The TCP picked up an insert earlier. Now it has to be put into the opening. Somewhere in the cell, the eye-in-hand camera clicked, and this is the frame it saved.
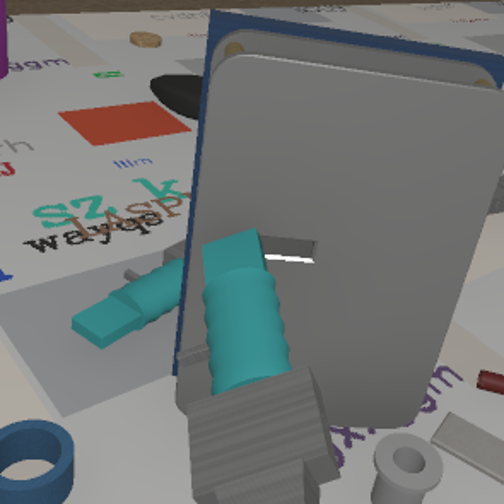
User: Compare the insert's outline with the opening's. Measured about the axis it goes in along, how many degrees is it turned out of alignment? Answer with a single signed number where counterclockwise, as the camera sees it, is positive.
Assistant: +27 degrees
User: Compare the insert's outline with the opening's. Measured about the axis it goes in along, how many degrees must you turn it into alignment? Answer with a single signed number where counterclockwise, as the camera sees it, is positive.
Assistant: -27 degrees
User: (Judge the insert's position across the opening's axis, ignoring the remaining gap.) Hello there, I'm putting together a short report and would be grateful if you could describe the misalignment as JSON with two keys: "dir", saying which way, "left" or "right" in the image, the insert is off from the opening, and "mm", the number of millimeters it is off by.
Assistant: {"dir": "left", "mm": 14}
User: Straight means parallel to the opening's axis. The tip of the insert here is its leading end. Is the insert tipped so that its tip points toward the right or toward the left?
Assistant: Its tip points toward the left.
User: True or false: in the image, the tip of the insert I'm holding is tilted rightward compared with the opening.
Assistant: False
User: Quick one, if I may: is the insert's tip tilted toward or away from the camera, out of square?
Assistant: Toward
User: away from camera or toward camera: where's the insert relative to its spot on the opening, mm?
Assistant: toward camera, 4 mm
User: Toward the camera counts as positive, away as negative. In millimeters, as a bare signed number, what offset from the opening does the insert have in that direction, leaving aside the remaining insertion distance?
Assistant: 4
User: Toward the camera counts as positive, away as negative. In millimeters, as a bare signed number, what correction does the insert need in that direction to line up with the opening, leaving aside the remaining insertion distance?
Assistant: -4
